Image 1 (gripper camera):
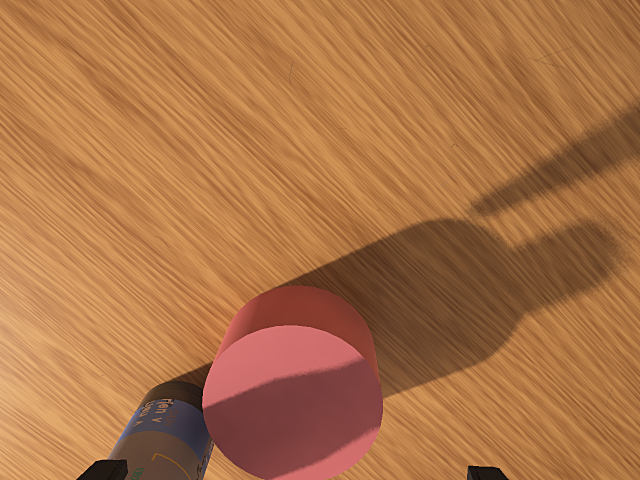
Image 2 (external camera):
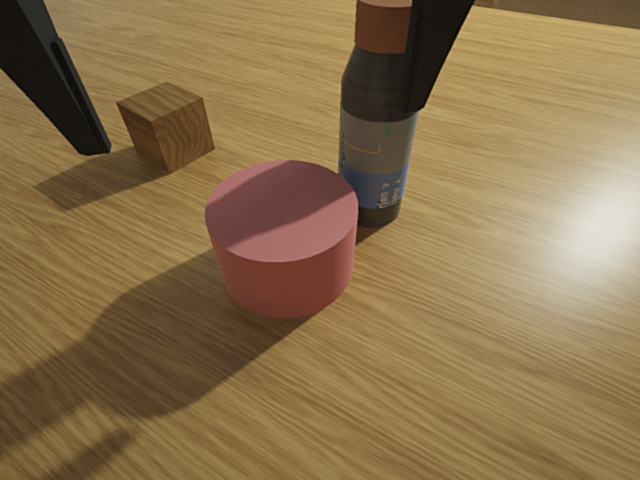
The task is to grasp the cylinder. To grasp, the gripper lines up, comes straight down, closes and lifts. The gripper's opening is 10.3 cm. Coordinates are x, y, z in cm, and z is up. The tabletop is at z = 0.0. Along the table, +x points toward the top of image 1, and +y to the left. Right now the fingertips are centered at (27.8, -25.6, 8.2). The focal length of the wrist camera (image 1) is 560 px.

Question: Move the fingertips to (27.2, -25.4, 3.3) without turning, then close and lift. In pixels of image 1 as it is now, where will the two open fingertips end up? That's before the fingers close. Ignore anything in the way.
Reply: (166, 394) and (429, 398)

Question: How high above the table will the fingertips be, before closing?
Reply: 3.3 cm

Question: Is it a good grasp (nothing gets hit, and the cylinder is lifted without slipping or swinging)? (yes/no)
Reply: yes

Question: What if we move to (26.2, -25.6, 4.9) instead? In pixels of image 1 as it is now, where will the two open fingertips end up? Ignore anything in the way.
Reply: (163, 443) and (443, 448)

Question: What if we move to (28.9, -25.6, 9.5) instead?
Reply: (107, 465) and (481, 472)

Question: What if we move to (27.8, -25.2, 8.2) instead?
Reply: (113, 465) and (452, 471)
